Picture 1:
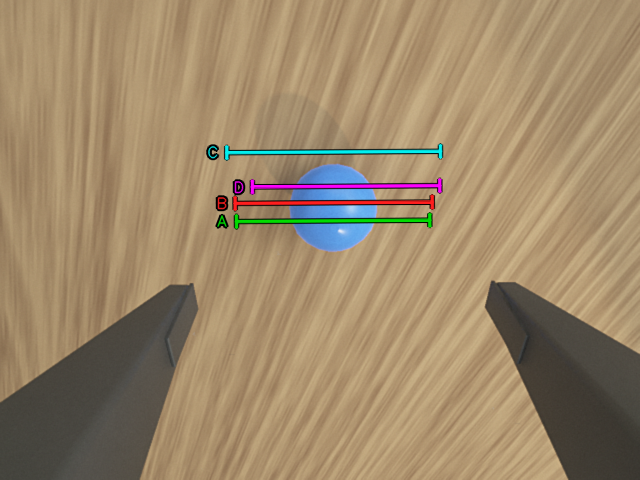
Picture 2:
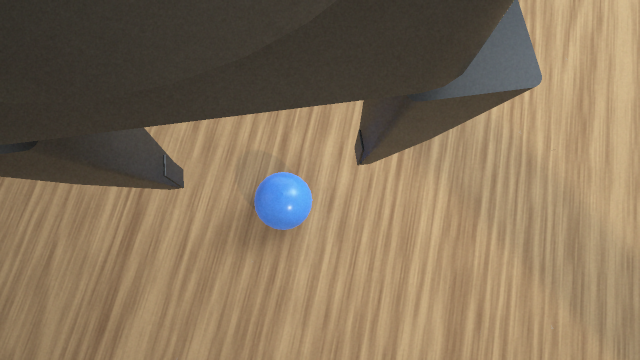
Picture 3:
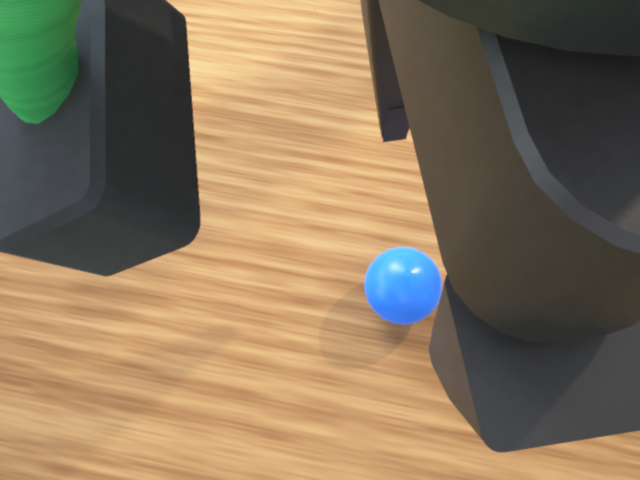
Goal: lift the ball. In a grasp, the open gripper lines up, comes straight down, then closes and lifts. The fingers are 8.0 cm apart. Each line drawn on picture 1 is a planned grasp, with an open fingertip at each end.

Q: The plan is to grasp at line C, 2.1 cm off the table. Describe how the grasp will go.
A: The fingers miss it, and close on air.
